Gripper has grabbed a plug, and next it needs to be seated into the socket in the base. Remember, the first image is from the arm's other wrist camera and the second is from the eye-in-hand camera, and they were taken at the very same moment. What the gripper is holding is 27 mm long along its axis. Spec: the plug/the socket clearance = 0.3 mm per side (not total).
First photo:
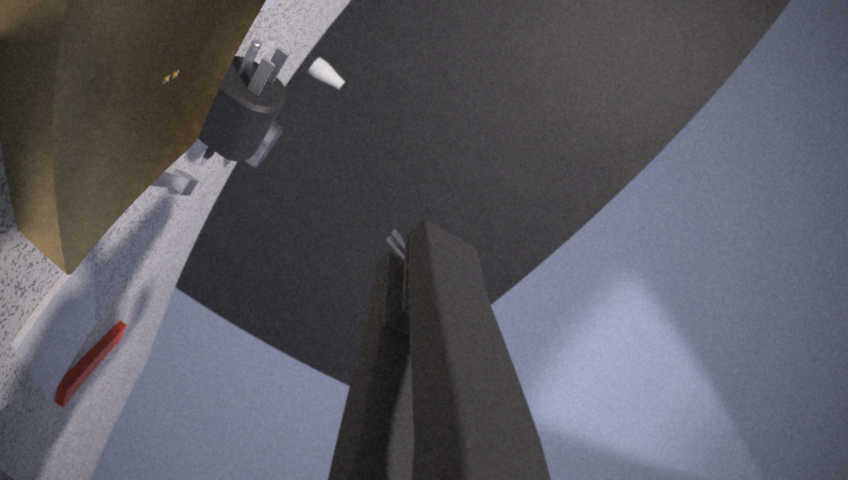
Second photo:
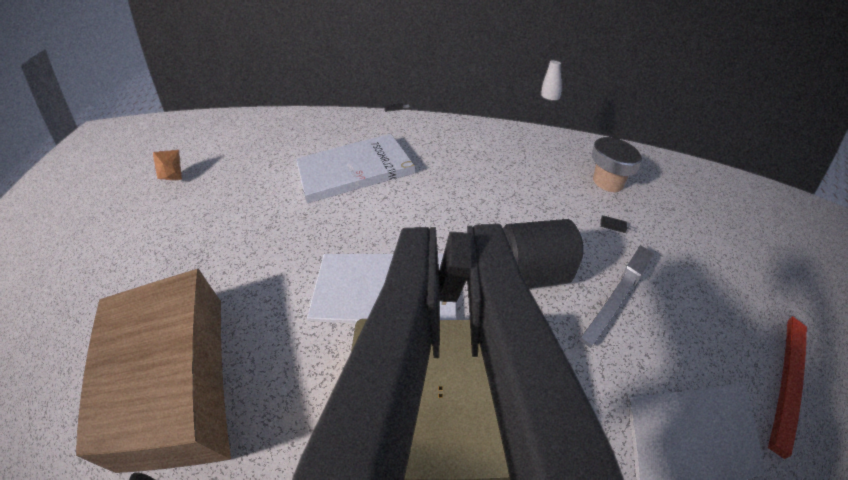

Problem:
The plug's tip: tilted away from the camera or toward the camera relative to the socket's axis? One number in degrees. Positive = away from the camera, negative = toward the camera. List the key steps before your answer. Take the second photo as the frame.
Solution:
If it were straight, the plug would be seen about 36° from end-on
It's seen about 22° from end-on
Its back end leans 36 - 22 = 14° toward the camera, so its tip points away from the camera
=> +14
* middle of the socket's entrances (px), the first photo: [171, 76]
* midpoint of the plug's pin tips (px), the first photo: [390, 234]
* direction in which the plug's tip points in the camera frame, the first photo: [-0.62, -0.75, -0.23]
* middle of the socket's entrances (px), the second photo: [440, 391]
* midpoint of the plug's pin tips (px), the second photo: [443, 297]
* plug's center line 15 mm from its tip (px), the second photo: [452, 273]
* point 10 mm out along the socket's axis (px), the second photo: [440, 383]
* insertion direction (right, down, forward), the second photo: [0.05, 0.71, 0.71]
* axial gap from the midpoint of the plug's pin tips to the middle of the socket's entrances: 68.9 mm
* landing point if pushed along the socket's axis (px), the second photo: [440, 391]
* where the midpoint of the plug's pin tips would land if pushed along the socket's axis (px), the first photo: [171, 76]
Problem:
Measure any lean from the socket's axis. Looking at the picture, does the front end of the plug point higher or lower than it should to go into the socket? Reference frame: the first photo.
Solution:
higher
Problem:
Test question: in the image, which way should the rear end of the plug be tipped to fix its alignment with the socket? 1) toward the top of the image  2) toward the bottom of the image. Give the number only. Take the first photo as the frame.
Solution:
1
